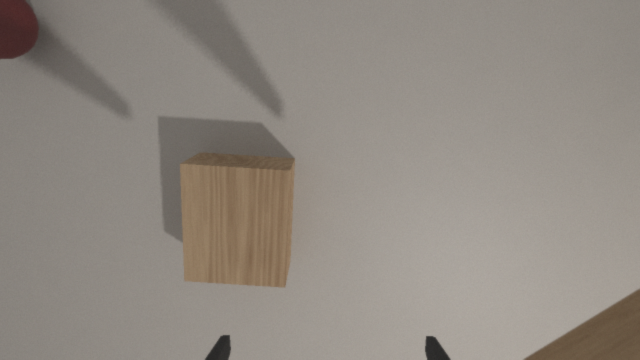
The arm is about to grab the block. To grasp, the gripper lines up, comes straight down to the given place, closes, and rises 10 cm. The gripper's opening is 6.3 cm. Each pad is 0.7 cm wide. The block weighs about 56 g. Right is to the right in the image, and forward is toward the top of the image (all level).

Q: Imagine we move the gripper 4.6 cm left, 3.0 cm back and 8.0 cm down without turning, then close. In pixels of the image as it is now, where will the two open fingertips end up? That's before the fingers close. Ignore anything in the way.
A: (187, 290) and (300, 290)

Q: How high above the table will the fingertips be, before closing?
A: 1.7 cm

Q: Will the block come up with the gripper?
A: No.

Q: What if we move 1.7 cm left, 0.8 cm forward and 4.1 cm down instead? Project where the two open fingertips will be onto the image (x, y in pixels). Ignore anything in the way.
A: (213, 260) and (361, 260)

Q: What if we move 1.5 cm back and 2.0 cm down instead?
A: (246, 340) and (408, 340)

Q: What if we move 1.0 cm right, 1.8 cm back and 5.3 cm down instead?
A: (282, 299) and (416, 299)

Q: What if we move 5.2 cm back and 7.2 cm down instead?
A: (269, 333) and (384, 333)

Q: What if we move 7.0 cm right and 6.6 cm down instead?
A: (406, 253) and (535, 253)

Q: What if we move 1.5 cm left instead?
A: (183, 341) and (378, 342)

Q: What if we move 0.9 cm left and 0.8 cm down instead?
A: (211, 326) and (394, 327)
